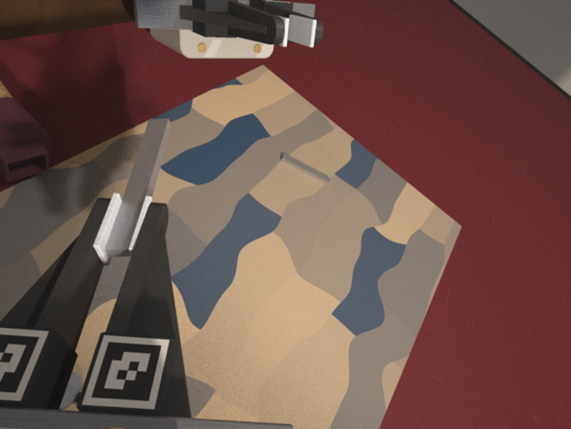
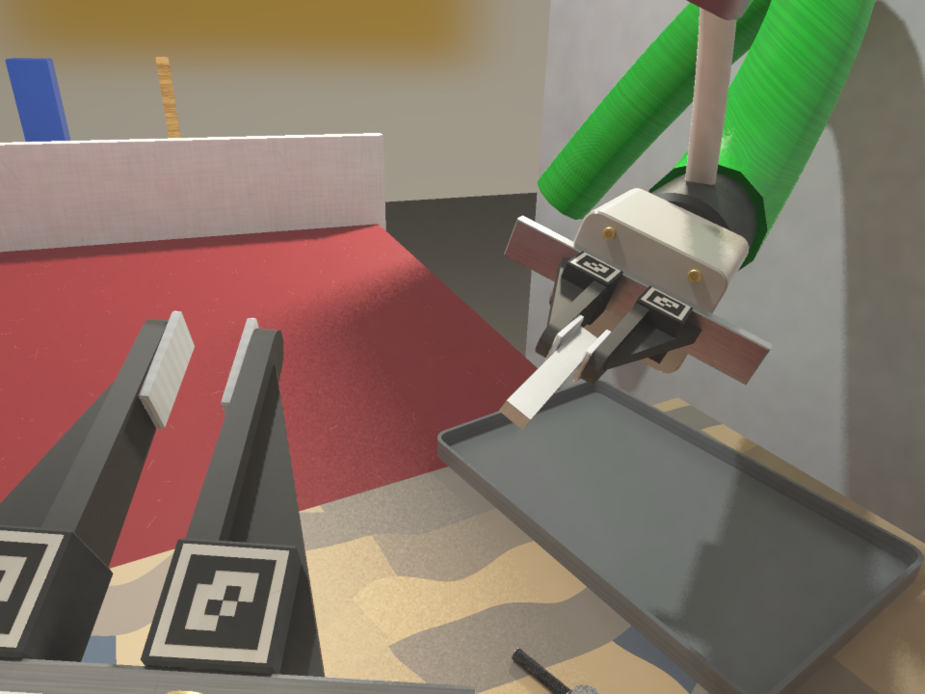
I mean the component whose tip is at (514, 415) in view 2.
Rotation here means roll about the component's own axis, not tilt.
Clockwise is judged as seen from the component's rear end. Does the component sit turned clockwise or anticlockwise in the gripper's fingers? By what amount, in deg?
anticlockwise, 10.2 deg
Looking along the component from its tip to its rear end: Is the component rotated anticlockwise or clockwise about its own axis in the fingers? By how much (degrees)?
clockwise, 10.2 deg
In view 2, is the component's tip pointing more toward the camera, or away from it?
toward
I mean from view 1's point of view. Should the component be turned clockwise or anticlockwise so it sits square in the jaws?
clockwise
